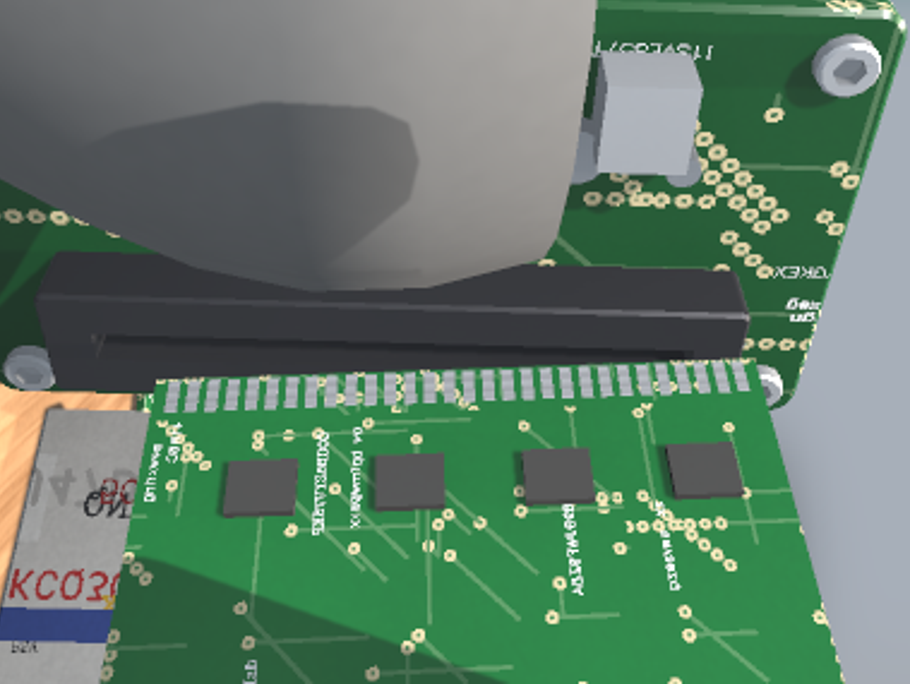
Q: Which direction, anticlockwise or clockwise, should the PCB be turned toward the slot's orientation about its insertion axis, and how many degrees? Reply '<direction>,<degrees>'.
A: clockwise,2
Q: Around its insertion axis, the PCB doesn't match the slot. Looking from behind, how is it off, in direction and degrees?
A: Counter-clockwise by 2°
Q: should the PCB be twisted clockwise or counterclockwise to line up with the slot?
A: clockwise
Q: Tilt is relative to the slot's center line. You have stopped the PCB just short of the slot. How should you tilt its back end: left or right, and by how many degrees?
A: Left, 3°
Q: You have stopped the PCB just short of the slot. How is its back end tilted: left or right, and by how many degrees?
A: Right, 3°
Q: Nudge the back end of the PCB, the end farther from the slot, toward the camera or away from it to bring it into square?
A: Toward the camera
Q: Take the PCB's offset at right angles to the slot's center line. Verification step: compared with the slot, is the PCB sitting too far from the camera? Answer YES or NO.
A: NO
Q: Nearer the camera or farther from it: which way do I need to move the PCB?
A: Farther from it.
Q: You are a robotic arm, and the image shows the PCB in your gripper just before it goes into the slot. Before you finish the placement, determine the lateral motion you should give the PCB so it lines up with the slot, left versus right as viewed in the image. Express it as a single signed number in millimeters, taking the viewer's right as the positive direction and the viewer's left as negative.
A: -6.8 mm
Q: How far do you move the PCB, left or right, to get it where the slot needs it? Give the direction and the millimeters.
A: 6.8 mm left
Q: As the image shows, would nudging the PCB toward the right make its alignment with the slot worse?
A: Yes
